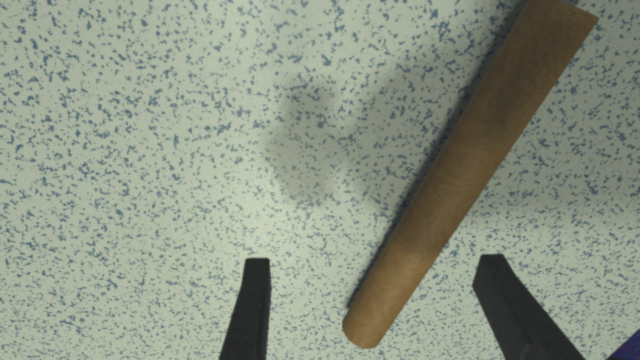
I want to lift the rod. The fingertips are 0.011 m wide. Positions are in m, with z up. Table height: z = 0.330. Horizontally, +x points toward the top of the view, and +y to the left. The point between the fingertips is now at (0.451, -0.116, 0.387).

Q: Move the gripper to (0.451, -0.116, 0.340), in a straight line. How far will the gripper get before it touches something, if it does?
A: About 0.037 m

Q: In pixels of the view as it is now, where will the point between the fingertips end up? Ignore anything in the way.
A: (356, 185)

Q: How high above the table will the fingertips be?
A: 0.010 m

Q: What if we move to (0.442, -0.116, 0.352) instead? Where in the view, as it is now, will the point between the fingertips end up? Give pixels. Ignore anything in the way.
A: (358, 224)

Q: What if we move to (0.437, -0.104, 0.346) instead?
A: (326, 223)

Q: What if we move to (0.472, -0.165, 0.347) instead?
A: (499, 146)
